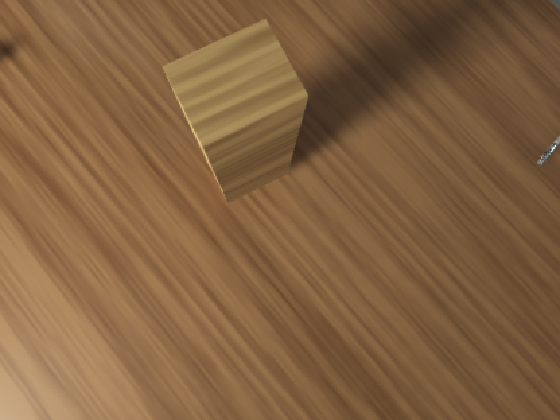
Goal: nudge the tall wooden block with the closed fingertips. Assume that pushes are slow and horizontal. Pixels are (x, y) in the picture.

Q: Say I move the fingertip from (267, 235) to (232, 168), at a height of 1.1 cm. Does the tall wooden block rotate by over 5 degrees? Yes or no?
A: Yes
